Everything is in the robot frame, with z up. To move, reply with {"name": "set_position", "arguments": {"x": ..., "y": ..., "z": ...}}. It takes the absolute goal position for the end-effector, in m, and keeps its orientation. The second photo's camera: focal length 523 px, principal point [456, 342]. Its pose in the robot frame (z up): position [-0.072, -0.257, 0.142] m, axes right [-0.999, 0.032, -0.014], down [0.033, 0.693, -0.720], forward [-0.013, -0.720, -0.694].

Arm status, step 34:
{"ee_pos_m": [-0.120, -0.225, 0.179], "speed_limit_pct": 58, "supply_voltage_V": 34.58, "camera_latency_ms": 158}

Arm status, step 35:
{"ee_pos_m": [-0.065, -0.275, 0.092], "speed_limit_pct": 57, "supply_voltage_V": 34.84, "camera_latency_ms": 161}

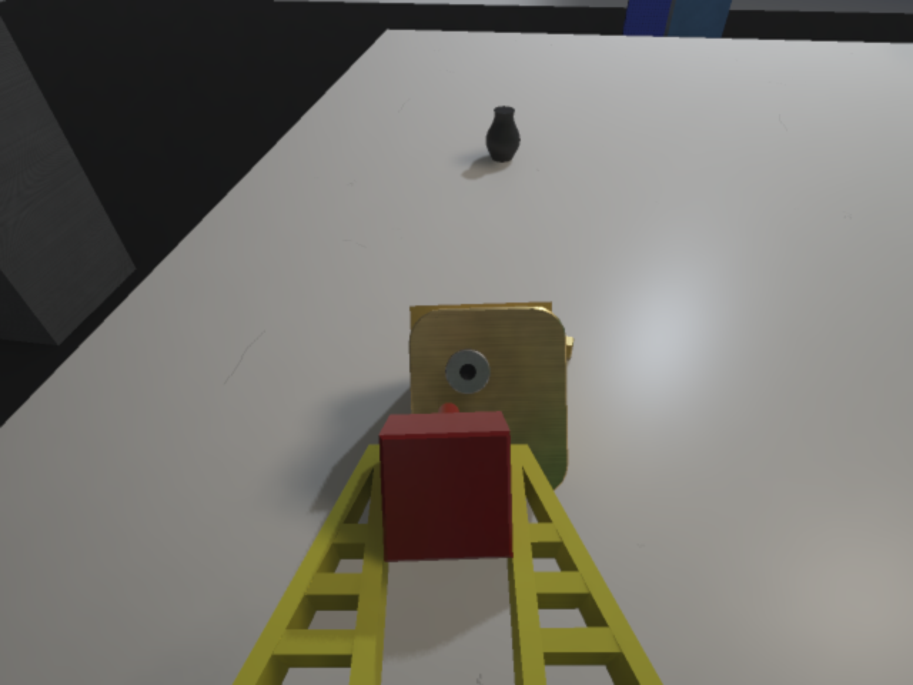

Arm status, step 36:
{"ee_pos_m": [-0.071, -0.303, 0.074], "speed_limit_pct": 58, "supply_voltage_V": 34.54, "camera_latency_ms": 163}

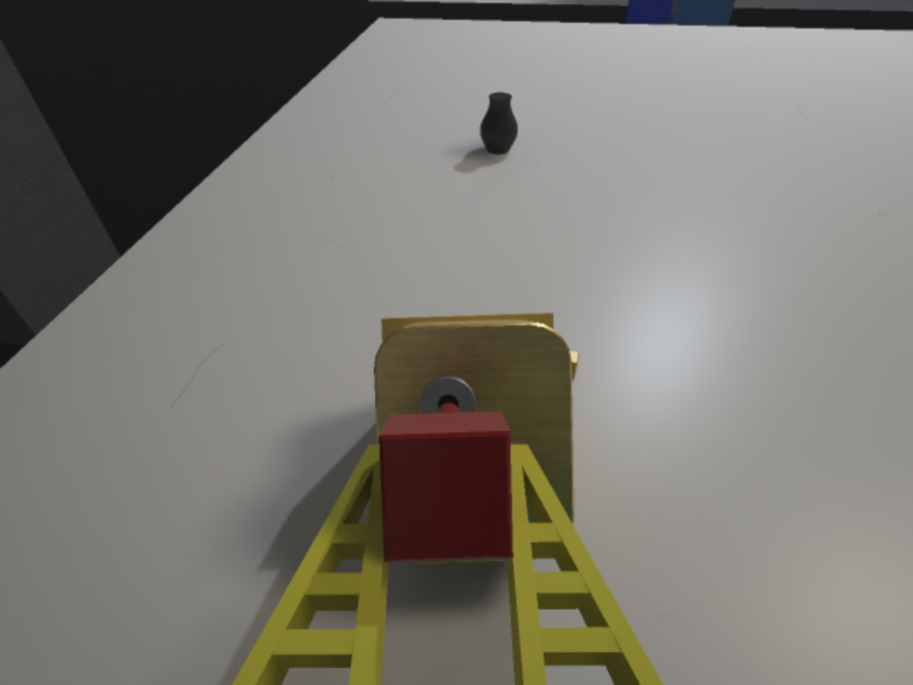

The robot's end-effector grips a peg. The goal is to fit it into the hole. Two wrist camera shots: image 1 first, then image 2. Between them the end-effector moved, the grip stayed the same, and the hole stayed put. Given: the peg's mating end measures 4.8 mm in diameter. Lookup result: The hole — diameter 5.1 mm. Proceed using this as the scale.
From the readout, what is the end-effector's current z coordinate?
0.074
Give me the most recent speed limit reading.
58%
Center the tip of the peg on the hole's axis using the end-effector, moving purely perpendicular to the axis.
{"name": "set_position", "arguments": {"x": -0.071, "y": -0.303, "z": 0.074}}
